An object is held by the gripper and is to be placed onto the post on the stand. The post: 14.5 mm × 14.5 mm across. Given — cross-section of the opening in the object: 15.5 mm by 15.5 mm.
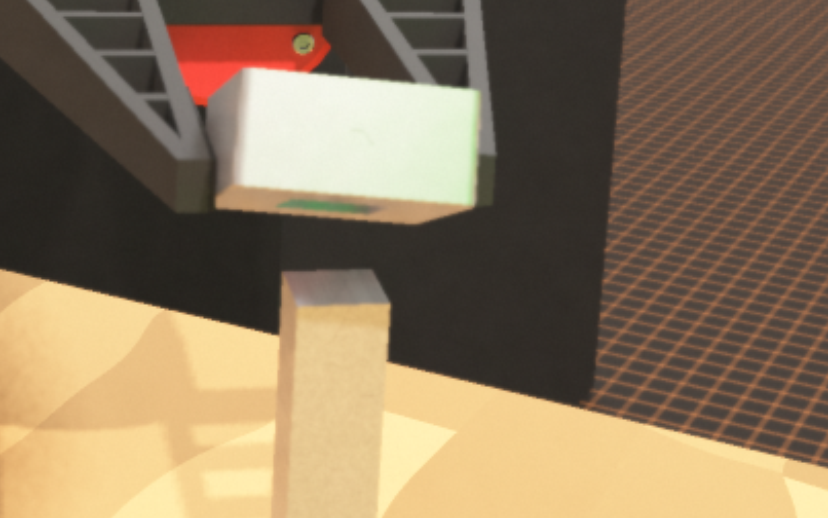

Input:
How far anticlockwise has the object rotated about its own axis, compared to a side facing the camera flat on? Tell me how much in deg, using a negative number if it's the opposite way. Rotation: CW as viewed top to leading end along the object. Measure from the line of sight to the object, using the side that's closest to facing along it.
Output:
12
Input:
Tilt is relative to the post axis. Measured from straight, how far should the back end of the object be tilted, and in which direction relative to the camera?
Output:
25°, toward the camera
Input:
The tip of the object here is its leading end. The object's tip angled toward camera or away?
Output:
toward
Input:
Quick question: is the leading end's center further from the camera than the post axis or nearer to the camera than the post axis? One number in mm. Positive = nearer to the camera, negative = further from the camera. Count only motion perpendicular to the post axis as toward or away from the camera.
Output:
1.3
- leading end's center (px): (331, 206)
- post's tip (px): (335, 287)
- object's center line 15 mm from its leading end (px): (338, 111)
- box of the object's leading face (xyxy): [196, 186, 477, 224]
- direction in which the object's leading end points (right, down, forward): [-0.06, 0.97, -0.22]
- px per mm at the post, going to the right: 6.3
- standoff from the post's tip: 13.8 mm
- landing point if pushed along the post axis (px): (327, 290)
